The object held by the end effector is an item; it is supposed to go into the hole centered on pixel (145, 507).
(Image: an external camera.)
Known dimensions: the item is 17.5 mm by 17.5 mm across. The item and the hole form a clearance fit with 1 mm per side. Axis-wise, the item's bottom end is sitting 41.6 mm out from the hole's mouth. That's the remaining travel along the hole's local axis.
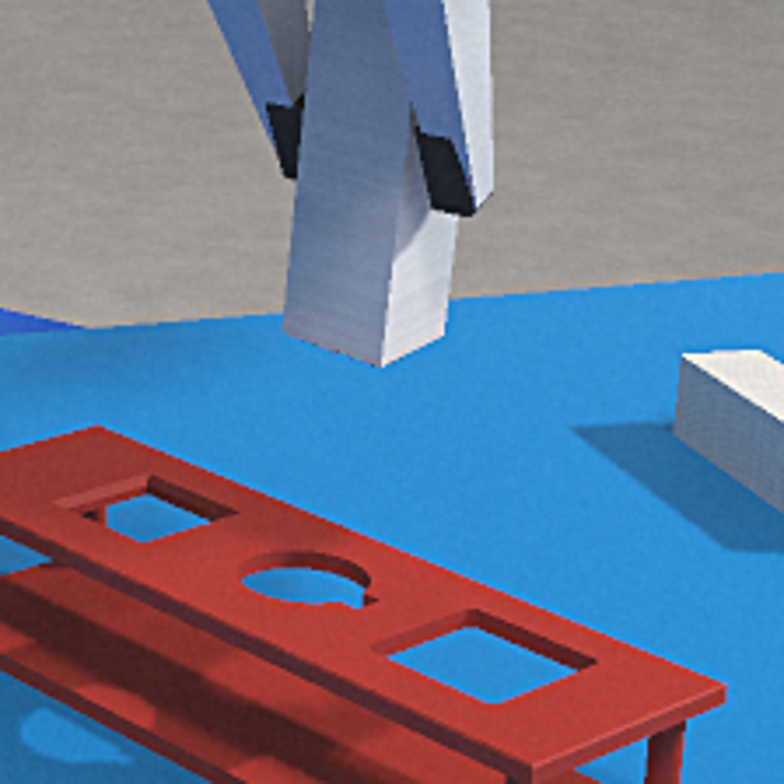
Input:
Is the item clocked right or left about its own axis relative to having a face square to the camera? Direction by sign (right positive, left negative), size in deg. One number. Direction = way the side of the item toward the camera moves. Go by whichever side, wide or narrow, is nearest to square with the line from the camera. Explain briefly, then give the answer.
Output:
Across its lower end, its midline runs from x=313, y=318 to x=412, y=352
Square to the camera, that would run from x=304, y=328 to x=421, y=342
So it's rolled about 30° left
Answer: -30
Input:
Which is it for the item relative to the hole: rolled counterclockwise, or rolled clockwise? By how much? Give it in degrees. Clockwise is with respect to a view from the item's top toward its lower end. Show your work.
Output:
Across its lower end, its midline runs from x=313, y=318 to x=412, y=352
Matched to the hole, that would run from x=320, y=316 to x=406, y=355
So it's rolled about 10° counterclockwise
Answer: Counterclockwise, 10°
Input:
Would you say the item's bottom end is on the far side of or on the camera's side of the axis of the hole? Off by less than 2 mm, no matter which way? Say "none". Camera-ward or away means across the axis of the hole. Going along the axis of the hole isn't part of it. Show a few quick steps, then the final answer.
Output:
Lower end at x=362, y=335, hole at x=145, y=507
Gap along the axis ≈ 41.6 mm
Pushed straight in, it lands at x=346, y=592
Its miss has a component of 71.6 px towards the camera
Scale that way ≈ 2.39 px/mm
Offset = 71.6 / 2.39 = 30.0 mm
Answer: Camera's side
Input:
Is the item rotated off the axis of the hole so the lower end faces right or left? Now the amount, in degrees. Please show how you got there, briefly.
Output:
Lower end at x=362, y=335
30 mm back along its center line: x=383, y=147
If it were straight, that would be at x=374, y=142
The difference has a component of 8.6 px right
At about 6.9 px/mm, that's 8.6 / 6.9 = 1.2 mm
Its top leans asin(1.2 / 30) = 2° that way, so its lower end points left
Answer: Left, 2°
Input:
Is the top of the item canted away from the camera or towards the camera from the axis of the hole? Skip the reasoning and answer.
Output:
Towards
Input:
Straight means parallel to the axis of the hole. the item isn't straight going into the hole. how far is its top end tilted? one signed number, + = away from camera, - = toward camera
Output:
-5°
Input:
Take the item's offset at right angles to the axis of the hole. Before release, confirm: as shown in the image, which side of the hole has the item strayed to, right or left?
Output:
Right
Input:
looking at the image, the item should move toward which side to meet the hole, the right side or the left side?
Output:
the left side
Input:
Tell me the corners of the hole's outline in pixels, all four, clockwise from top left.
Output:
x=62, y=502, x=147, y=477, x=228, y=511, x=142, y=538
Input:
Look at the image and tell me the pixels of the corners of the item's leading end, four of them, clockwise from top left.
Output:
x=281, y=334, x=345, y=303, x=443, y=337, x=380, y=369
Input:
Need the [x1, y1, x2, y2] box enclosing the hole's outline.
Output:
[62, 477, 228, 538]
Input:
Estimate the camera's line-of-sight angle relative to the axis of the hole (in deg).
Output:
68°
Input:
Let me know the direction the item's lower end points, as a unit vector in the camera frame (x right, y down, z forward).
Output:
[-0.04, 0.94, 0.34]
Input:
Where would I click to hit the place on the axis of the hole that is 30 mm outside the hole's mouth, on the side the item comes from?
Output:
x=152, y=335
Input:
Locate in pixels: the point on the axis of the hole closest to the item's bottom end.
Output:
x=155, y=266
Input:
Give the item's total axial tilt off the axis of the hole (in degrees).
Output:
5°
